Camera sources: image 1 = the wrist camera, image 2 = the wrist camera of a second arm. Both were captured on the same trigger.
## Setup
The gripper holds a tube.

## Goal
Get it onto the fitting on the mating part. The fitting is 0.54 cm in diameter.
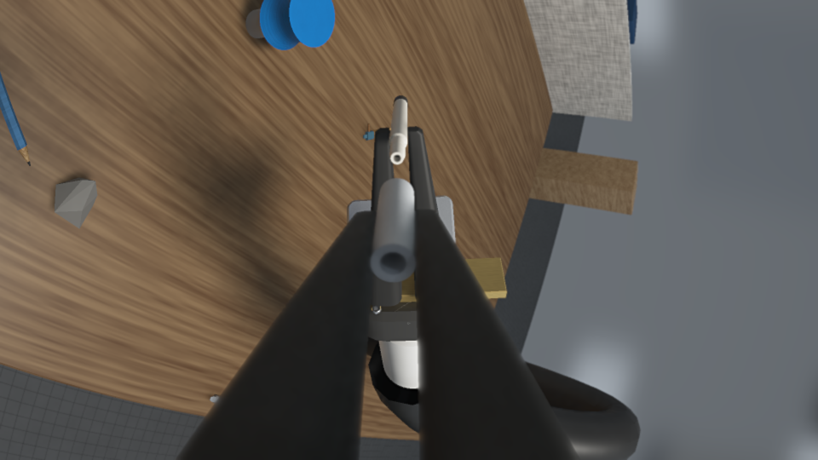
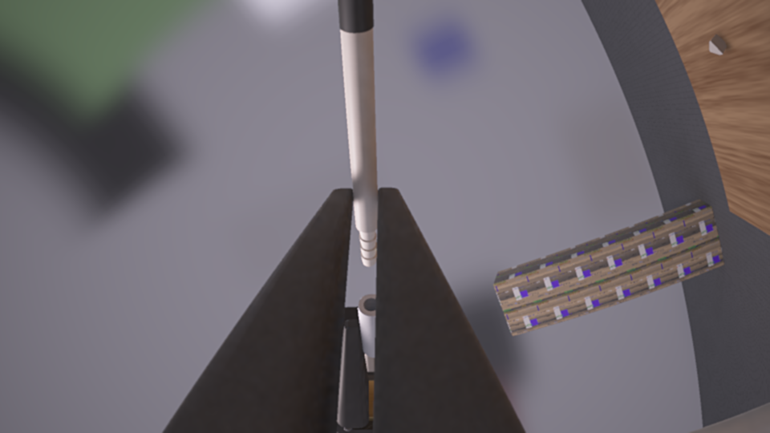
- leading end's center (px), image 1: (396, 193)
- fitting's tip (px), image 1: (397, 158)
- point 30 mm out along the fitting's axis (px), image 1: (394, 194)
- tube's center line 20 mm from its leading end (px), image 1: (395, 225)
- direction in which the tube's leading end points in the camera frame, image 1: [0.00, -0.46, 0.89]
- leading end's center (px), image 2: (371, 304)
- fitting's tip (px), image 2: (369, 261)
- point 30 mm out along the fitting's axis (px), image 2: (372, 307)
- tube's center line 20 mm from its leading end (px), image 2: (372, 329)
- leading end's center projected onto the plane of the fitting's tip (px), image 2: (368, 267)
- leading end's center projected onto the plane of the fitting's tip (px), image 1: (398, 165)

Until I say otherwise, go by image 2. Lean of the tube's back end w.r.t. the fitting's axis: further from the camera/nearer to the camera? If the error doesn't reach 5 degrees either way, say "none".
none

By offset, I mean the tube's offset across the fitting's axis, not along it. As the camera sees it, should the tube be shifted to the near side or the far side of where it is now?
the far side

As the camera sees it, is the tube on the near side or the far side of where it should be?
the near side
